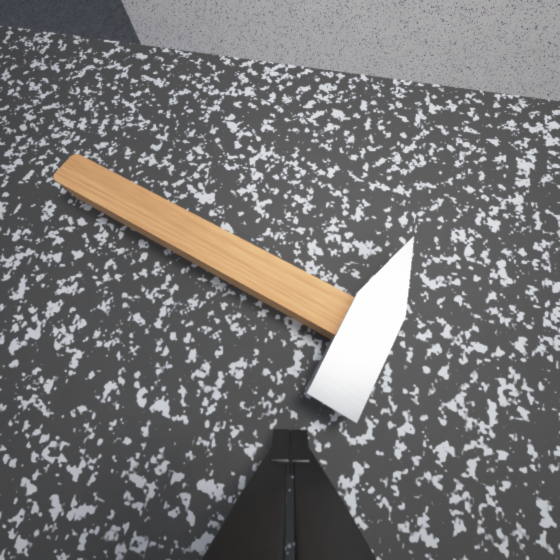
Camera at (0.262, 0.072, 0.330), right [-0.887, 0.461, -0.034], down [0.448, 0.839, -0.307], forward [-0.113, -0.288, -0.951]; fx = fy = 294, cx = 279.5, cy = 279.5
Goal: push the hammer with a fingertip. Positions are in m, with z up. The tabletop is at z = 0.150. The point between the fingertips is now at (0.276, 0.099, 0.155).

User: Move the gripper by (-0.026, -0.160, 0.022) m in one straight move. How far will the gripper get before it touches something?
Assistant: About 0.076 m

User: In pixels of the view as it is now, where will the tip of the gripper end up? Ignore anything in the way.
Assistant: (206, 168)

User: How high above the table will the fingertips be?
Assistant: 0.027 m
